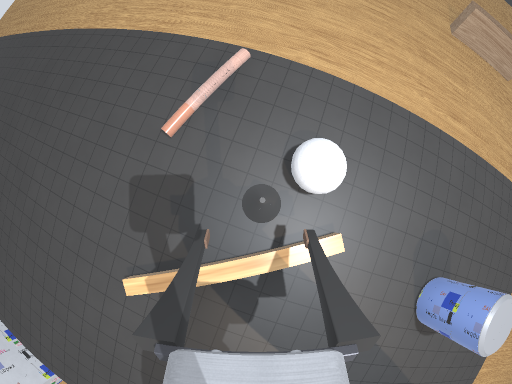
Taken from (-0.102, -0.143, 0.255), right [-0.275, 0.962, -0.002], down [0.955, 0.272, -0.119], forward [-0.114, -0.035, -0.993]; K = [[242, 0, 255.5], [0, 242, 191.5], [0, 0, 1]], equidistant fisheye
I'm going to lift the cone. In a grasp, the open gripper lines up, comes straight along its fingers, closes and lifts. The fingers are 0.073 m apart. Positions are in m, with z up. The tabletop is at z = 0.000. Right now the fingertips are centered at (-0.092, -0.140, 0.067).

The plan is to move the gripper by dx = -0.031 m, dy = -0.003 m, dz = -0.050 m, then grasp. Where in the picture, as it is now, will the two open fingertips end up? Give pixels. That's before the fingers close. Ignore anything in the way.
(225, 199) and (299, 199)

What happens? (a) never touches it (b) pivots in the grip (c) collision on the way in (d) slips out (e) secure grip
e

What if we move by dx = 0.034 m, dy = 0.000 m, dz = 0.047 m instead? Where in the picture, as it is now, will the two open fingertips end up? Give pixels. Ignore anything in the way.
(181, 289) and (301, 291)

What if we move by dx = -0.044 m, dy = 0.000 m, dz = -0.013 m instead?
(227, 181) and (313, 181)
